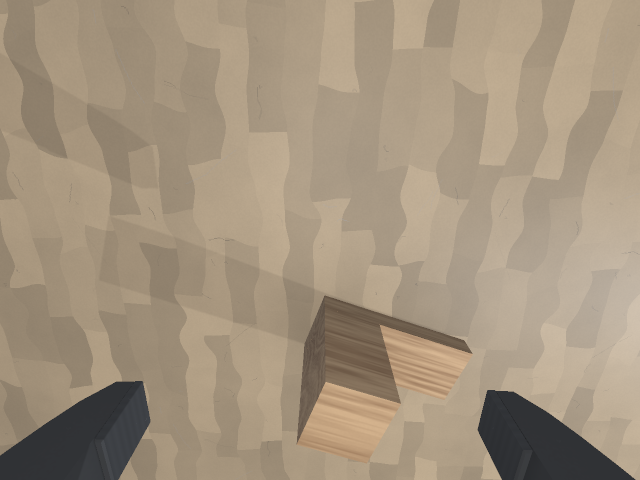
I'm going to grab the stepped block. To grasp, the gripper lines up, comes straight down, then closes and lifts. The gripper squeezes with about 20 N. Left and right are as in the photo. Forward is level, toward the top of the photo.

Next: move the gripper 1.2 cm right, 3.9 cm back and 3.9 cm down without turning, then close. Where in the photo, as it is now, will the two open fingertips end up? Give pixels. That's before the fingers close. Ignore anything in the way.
[229, 401] and [455, 406]

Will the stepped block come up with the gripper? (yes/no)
yes
